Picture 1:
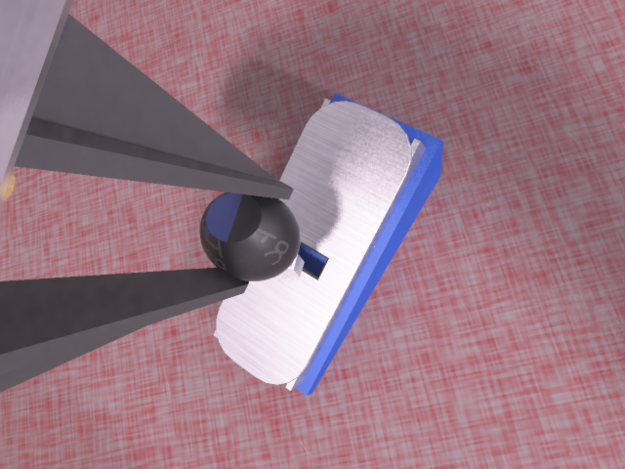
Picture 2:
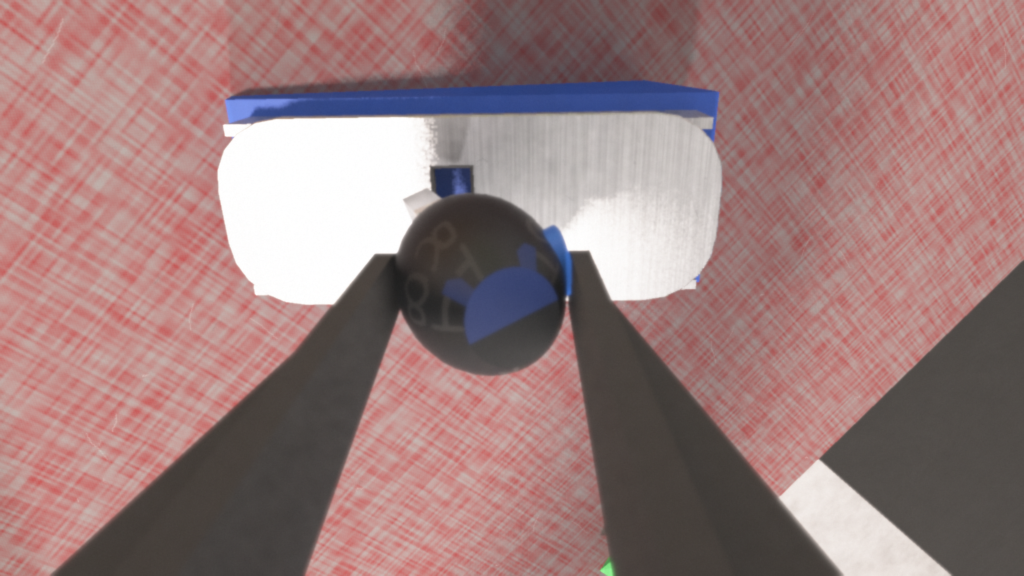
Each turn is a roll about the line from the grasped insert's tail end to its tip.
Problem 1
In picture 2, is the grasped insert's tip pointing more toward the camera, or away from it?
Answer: away
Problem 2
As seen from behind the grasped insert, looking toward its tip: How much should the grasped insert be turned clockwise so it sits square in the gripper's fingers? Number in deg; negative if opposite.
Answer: 19
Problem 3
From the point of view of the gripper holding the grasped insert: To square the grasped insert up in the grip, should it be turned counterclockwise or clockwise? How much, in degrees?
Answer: clockwise, 19 deg
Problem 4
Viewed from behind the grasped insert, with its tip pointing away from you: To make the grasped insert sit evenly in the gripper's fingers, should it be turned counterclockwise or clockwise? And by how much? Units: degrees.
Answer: clockwise, 19 deg
